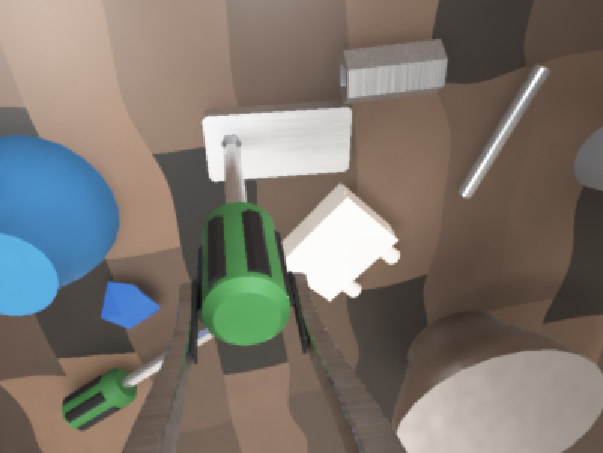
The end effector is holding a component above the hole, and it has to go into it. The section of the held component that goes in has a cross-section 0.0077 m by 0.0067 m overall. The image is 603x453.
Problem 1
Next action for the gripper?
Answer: It's lined up and straight, so guide it straight in.
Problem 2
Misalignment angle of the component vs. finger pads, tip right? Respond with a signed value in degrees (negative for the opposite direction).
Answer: 0
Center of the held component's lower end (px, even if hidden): [231, 151]
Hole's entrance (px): [230, 144]
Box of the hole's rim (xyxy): [222, 136, 239, 152]
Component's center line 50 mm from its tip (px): [236, 205]
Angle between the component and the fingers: 0°
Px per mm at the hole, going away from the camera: 2.2
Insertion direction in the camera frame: [-0.11, -0.63, 0.77]
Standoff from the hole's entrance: 0.80 cm
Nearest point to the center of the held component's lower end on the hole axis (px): [231, 151]
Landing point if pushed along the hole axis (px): [230, 144]
